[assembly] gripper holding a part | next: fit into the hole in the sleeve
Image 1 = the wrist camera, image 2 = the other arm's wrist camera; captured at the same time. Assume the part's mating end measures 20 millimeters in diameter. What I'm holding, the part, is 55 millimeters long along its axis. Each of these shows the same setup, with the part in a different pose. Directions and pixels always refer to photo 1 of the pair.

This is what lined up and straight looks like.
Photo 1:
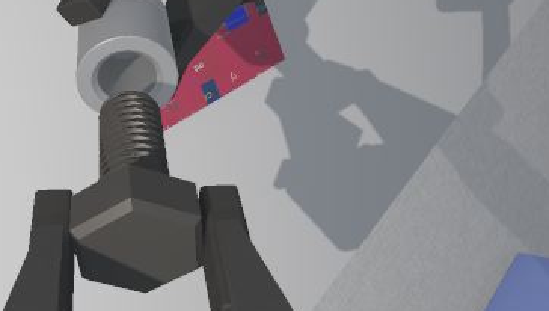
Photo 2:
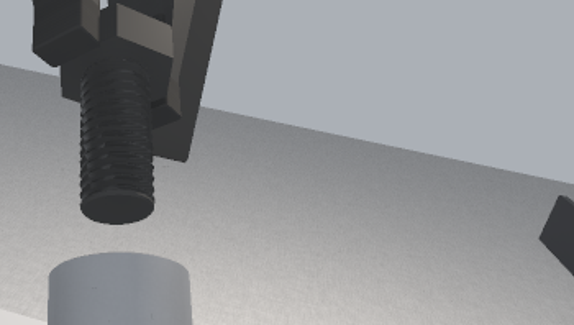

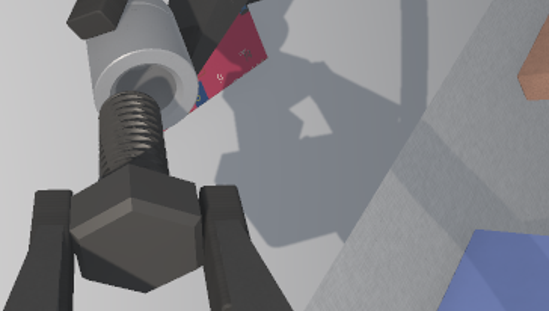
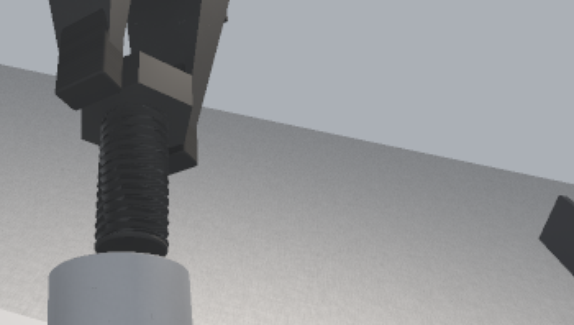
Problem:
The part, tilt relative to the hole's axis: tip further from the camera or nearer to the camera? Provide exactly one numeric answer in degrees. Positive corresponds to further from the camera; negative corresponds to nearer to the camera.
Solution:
1
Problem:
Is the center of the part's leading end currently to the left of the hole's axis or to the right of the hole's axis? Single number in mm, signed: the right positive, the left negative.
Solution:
-6.7
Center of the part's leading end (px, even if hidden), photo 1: (129, 114)
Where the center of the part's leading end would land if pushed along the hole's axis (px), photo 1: (126, 97)
